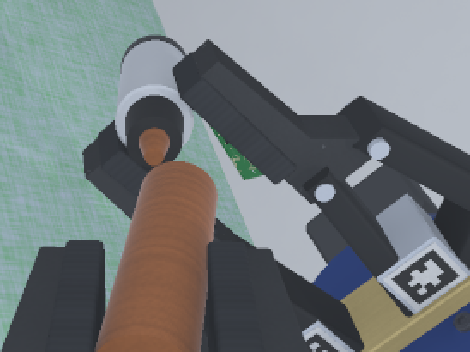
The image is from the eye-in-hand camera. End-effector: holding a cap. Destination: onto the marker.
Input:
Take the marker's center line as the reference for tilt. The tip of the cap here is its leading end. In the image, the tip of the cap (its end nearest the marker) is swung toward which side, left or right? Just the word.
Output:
right
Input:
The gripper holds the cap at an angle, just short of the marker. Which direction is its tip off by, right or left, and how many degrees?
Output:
Right, 7 degrees
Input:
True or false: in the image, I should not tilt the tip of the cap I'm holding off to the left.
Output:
False
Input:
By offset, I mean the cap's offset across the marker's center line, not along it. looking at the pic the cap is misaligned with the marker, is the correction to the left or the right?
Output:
to the left
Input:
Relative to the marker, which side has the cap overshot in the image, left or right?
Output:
Right
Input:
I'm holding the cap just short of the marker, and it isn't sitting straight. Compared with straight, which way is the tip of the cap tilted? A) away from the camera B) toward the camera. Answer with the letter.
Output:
B
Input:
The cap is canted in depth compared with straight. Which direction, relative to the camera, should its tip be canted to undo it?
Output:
Away from the camera
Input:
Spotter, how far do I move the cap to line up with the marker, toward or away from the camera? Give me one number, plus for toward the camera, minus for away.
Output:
+8 mm
